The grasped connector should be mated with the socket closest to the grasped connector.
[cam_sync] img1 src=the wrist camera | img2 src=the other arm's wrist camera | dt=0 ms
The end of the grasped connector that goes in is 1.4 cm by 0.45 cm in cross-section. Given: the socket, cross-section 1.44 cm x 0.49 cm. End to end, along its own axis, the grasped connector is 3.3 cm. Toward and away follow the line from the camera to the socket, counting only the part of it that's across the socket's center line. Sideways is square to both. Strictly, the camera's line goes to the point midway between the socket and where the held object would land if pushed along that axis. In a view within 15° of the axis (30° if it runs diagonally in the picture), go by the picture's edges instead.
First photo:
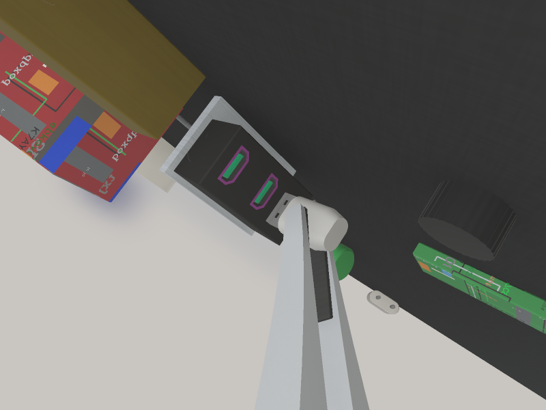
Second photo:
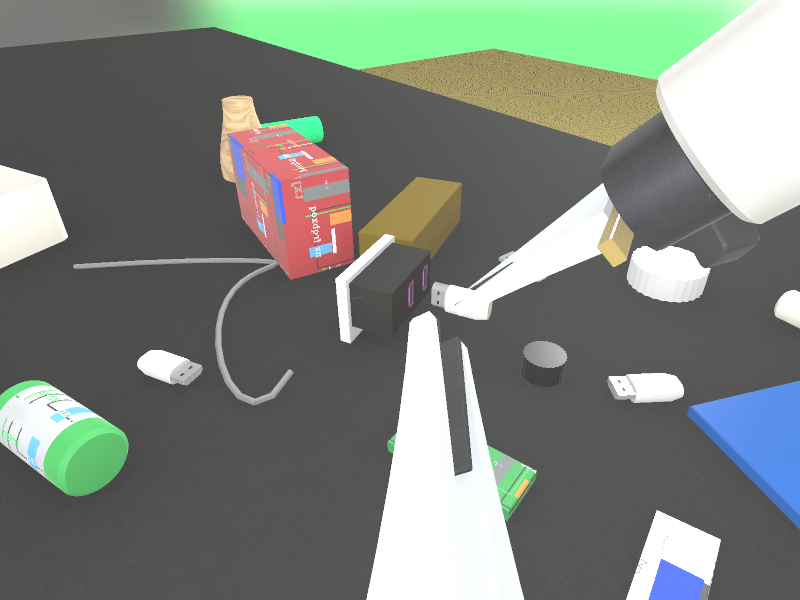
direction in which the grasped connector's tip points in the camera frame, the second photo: [-0.90, -0.25, 0.36]
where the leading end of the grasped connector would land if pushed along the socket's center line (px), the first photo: [260, 200]
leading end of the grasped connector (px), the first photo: [278, 209]
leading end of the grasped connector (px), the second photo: [432, 294]
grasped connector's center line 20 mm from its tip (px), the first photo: [310, 223]
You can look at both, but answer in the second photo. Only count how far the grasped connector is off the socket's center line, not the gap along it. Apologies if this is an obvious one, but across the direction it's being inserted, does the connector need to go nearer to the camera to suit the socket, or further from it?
further
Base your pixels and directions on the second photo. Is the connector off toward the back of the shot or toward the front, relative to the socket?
Toward the front
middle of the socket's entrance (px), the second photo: [410, 294]
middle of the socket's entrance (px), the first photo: [265, 192]
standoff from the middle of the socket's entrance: 14 mm
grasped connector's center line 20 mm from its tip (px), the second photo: [466, 302]
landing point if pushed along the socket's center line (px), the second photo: [410, 288]
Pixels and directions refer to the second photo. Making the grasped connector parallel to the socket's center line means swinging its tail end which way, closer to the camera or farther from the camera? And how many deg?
1° closer
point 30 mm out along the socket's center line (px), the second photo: [459, 307]
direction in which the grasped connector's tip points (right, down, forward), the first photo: [-0.59, -0.23, 0.77]
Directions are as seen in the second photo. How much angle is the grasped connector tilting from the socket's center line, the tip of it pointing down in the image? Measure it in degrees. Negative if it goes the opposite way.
-1
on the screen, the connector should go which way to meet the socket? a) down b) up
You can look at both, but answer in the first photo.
b
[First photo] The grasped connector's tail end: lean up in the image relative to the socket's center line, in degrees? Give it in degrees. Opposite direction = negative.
1
